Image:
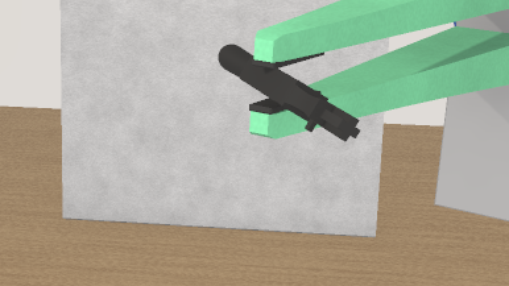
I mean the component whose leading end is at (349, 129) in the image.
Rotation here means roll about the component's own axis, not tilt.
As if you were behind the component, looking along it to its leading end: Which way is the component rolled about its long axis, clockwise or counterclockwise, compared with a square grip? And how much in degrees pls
counterclockwise, 30 degrees
